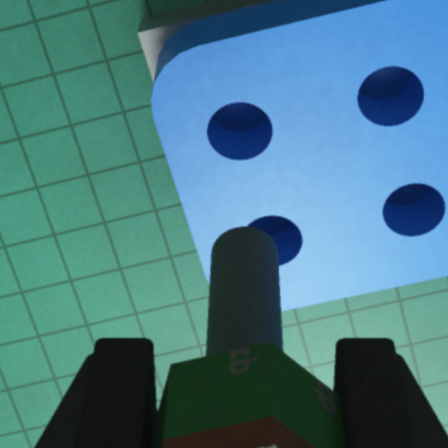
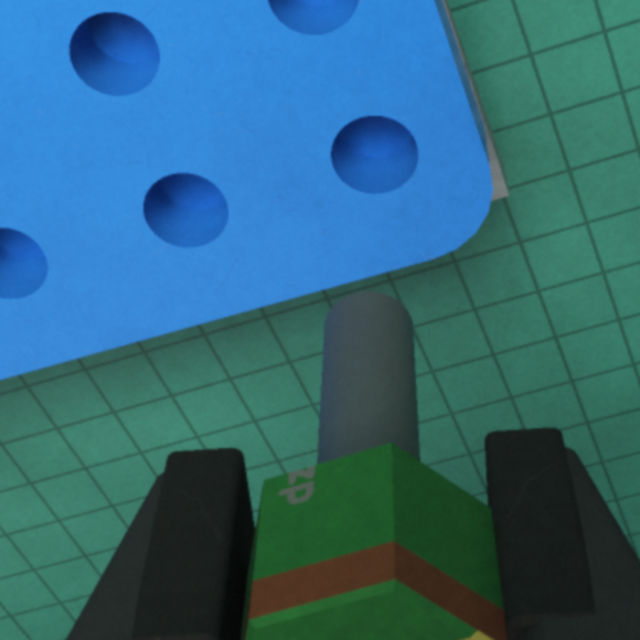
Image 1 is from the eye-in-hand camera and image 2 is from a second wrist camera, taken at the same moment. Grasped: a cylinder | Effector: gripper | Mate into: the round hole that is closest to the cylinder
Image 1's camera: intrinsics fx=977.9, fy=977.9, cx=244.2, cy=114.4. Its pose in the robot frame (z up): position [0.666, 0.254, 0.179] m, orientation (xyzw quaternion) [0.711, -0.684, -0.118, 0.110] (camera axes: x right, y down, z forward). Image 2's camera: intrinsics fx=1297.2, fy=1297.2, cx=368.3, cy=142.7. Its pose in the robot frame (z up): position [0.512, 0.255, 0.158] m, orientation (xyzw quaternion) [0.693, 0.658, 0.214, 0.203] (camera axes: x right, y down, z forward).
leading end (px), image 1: (244, 254)
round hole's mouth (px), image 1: (239, 131)
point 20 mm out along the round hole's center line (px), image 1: (241, 191)
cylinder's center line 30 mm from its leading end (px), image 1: (244, 408)
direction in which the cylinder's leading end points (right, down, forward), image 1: [0.00, -0.45, 0.90]
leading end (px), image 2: (368, 328)
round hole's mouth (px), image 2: (374, 155)
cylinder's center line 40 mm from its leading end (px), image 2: (368, 625)
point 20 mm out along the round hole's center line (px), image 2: (372, 231)
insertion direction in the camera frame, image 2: [0.02, -0.44, 0.90]
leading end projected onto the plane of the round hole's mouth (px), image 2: (374, 162)
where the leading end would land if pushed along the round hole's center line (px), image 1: (240, 126)
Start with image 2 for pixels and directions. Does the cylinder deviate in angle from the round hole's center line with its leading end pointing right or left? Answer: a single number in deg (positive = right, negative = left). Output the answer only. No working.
-1
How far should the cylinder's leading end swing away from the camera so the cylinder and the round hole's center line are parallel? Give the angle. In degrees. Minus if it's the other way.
0
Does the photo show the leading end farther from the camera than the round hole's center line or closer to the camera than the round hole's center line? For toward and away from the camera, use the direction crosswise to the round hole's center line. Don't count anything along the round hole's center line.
farther
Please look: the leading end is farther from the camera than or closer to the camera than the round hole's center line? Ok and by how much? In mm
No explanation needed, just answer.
farther, 1.0 mm
